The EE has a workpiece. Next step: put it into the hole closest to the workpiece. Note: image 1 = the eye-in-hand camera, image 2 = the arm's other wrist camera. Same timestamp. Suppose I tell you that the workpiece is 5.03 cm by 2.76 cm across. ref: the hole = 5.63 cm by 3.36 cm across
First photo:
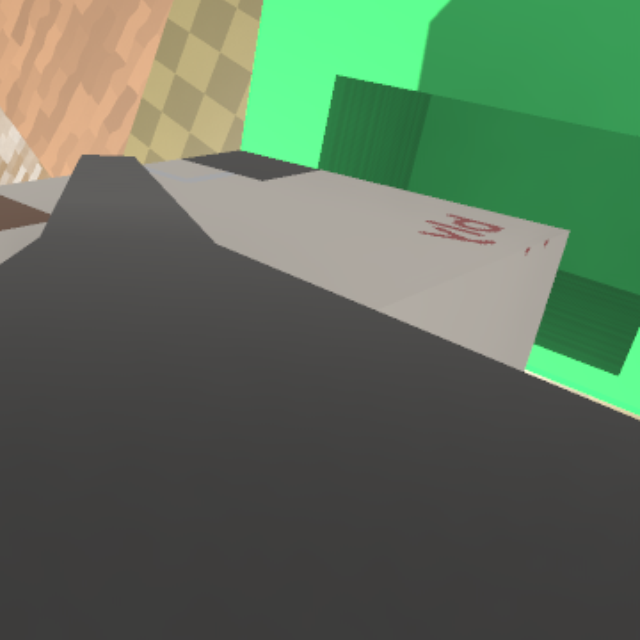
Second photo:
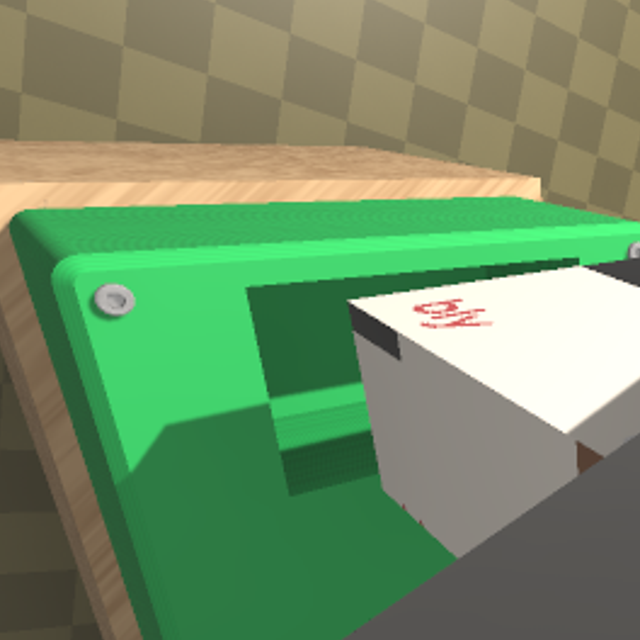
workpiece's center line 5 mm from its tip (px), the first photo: (345,281)
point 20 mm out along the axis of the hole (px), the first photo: (402,238)
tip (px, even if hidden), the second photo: (528,361)
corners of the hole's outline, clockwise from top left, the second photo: (245,286), (578,257), (584,421), (289,496)
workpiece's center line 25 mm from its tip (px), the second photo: (624,413)
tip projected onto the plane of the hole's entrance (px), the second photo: (459,329)
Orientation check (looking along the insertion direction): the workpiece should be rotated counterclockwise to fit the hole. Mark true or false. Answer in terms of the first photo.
False
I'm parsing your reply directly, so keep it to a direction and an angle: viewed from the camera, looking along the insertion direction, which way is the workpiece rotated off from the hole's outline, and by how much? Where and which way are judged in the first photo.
counterclockwise 2.4°
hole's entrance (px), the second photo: (446,366)
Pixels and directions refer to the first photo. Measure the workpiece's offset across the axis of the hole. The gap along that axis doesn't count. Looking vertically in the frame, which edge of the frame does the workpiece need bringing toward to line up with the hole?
The top edge
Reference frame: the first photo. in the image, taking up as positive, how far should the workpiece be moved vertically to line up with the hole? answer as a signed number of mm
+2.9 mm
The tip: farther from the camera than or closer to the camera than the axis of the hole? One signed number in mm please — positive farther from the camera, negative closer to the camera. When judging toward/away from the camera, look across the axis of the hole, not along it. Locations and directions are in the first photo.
+6.3
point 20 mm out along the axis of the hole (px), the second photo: (504,397)
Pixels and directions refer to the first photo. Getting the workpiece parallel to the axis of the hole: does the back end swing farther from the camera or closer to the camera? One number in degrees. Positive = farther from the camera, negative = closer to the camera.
+1.6
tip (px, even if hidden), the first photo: (363,275)
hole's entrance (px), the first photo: (466,213)
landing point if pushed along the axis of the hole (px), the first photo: (438,243)
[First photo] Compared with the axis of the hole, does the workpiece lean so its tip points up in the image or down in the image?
down
